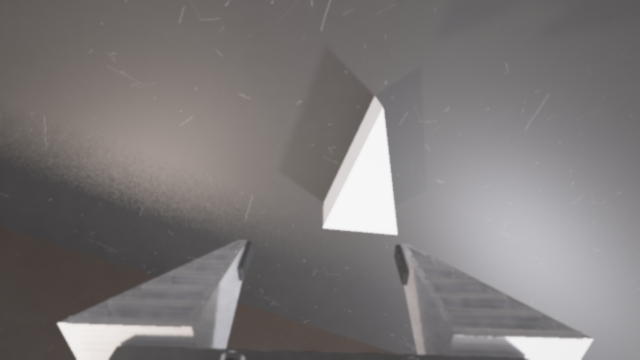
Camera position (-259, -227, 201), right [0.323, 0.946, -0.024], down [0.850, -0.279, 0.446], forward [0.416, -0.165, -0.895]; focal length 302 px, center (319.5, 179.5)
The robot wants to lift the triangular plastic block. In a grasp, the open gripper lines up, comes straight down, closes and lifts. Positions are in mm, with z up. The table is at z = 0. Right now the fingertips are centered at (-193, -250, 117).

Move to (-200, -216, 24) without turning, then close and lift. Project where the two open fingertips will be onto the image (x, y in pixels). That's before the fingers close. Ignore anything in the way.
(334, 125) and (418, 126)

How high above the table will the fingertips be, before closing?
24 mm

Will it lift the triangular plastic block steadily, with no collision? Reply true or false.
true

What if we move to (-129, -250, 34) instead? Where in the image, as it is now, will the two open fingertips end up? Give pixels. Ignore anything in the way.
(318, 240) and (391, 242)

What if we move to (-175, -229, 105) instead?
(325, 249) and (450, 252)

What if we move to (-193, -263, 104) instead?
(229, 234) and (354, 237)

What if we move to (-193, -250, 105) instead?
(259, 227) and (388, 230)
